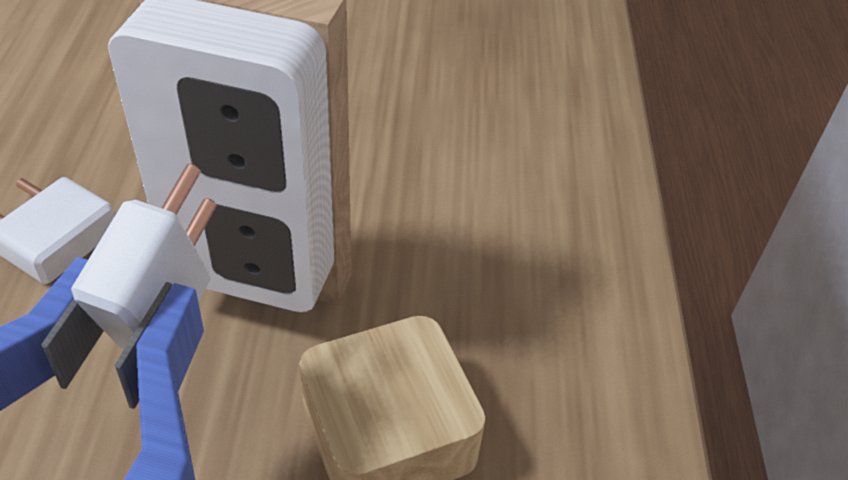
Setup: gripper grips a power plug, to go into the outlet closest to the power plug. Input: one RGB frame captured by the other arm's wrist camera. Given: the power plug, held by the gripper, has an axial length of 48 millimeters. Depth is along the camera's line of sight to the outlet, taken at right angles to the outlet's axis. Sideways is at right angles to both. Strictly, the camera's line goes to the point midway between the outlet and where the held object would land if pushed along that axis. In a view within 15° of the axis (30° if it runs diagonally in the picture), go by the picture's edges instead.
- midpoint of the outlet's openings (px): [233, 138]
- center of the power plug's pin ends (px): [202, 184]
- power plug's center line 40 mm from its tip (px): [133, 306]
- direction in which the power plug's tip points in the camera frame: [0.35, -0.84, 0.42]
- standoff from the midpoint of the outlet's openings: 21 mm
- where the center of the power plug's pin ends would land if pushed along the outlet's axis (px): [232, 138]

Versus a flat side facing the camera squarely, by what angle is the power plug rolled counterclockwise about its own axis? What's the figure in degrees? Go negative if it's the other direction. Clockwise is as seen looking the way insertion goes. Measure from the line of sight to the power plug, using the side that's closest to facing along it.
27

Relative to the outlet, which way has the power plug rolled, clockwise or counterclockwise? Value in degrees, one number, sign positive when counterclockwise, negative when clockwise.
-1

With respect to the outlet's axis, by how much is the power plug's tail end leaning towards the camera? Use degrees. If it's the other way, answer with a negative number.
-16

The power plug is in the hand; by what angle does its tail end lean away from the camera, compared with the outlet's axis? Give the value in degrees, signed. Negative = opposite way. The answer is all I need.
16
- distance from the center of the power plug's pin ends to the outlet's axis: 0 mm
